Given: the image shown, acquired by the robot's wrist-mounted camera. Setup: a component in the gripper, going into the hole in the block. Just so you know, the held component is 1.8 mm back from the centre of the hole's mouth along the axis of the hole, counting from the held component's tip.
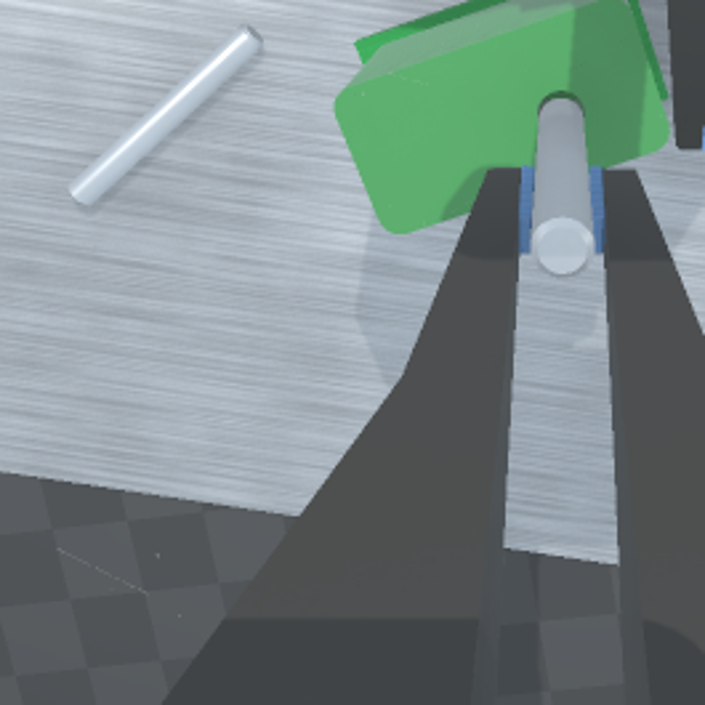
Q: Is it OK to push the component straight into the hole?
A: Yes. It's lined up and straight, so push it straight in.
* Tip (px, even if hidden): (561, 118)
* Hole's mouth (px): (561, 114)
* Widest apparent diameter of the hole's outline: 49 px
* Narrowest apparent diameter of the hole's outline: 47 px
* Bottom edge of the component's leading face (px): (561, 134)
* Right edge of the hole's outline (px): (585, 114)
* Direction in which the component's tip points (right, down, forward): [0.01, -0.30, 0.95]
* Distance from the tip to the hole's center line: 0.000 m
